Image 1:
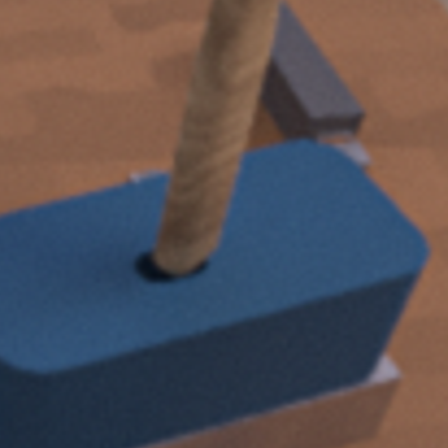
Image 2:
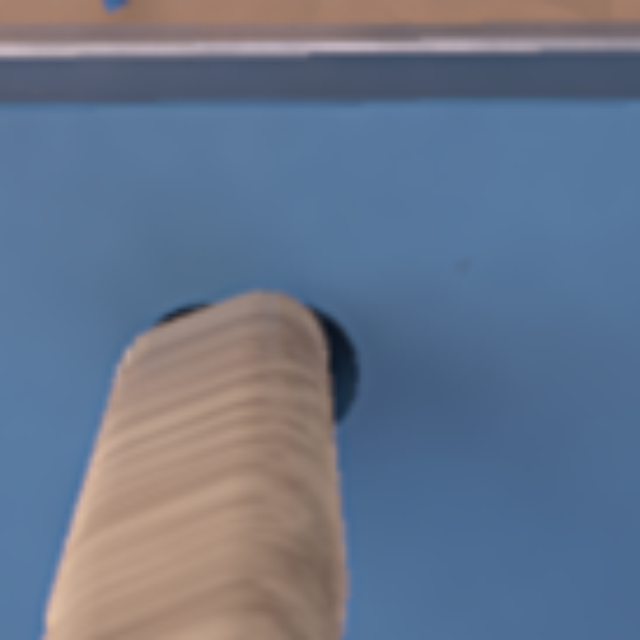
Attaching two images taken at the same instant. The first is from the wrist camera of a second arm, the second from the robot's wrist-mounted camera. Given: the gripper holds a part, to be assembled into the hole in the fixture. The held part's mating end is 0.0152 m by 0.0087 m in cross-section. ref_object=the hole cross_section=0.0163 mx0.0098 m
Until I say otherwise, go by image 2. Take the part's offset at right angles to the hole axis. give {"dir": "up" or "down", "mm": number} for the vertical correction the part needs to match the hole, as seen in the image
{"dir": "down", "mm": 1.4}
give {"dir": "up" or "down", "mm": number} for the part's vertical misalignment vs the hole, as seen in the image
{"dir": "up", "mm": 1.4}
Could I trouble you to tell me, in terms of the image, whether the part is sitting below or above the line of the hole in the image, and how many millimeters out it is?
Above, 1.4 mm
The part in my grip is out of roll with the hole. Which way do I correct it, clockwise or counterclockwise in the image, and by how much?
Clockwise, by 20.0°.
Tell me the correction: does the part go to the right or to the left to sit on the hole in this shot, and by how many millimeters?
To the right, 1.8 millimeters
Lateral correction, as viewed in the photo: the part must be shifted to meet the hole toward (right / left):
Right
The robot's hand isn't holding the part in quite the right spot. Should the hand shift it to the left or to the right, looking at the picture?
It should shift it to the right.
